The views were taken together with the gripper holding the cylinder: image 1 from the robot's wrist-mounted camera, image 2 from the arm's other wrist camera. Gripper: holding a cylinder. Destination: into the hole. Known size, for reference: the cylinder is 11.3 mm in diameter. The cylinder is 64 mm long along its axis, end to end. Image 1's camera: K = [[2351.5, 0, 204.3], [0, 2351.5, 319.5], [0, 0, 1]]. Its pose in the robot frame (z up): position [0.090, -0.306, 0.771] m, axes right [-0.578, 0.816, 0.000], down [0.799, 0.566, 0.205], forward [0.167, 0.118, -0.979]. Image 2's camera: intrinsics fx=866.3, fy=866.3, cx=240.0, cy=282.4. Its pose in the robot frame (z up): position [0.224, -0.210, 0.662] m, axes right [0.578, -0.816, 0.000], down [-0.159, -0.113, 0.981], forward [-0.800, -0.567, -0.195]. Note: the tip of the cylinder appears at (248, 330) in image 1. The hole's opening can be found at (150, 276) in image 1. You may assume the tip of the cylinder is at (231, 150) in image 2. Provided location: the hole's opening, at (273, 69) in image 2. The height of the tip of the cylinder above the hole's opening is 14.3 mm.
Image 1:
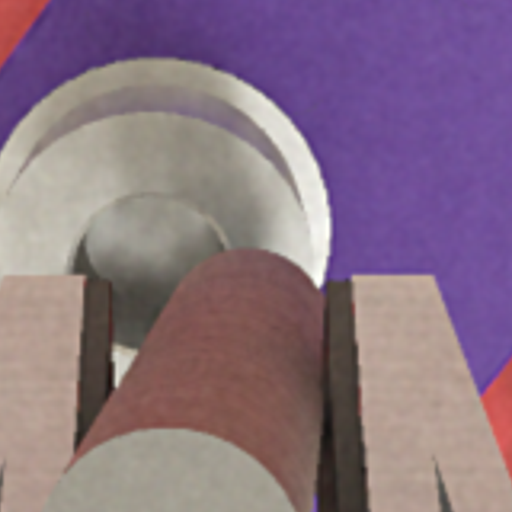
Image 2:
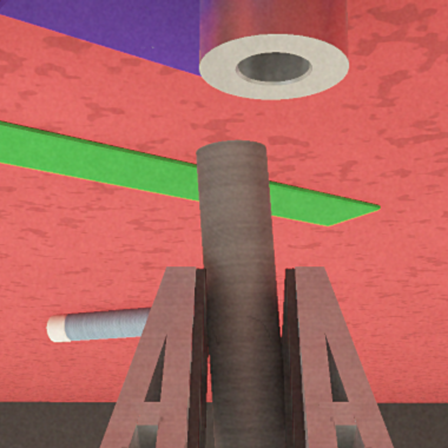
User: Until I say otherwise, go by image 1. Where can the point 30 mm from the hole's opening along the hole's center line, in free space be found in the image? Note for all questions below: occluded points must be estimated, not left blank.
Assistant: (139, 367)
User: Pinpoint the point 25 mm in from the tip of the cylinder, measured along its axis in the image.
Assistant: (226, 395)
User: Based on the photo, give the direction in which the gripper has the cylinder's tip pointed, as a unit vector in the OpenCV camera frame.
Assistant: [0.07, -0.15, 0.99]
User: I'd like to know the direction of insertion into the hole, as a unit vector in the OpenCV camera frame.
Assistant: [0.00, -0.20, 0.98]
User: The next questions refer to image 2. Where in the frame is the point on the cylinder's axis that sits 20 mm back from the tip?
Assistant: (239, 274)
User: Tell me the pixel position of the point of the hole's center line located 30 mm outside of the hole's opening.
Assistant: (275, 247)
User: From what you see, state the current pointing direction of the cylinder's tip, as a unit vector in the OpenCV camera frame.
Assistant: [-0.07, -0.99, 0.14]
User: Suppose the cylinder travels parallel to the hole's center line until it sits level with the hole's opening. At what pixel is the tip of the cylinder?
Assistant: (231, 66)
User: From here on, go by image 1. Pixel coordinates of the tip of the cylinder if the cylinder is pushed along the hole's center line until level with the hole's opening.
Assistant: (244, 289)
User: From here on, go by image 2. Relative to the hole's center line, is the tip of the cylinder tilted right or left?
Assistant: Left
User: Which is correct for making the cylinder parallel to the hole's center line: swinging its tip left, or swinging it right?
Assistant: Right
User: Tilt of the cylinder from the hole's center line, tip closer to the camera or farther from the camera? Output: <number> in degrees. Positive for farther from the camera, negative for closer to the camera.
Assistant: -3
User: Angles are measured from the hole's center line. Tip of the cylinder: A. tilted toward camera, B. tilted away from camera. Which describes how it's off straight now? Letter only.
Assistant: A
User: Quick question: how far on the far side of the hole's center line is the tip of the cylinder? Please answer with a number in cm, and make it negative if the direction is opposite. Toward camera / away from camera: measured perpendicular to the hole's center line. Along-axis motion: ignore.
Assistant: -0.1
